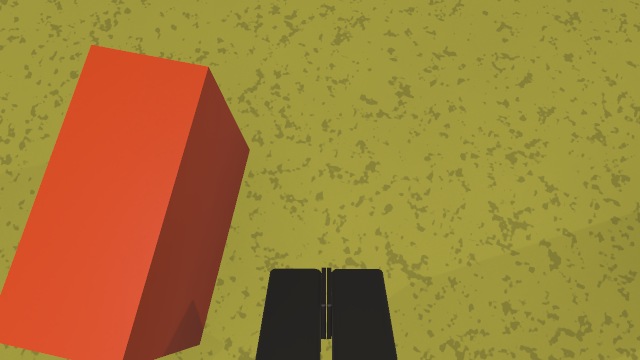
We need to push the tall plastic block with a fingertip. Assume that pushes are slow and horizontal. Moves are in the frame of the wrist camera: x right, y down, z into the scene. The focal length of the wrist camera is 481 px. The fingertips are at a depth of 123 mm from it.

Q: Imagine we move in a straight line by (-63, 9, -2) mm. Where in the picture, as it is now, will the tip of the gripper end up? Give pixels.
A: (79, 320)

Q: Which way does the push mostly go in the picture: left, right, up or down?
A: left

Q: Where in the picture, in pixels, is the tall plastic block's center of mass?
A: (154, 218)

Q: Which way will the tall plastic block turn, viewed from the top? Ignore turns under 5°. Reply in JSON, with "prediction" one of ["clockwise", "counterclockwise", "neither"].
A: {"prediction": "clockwise"}
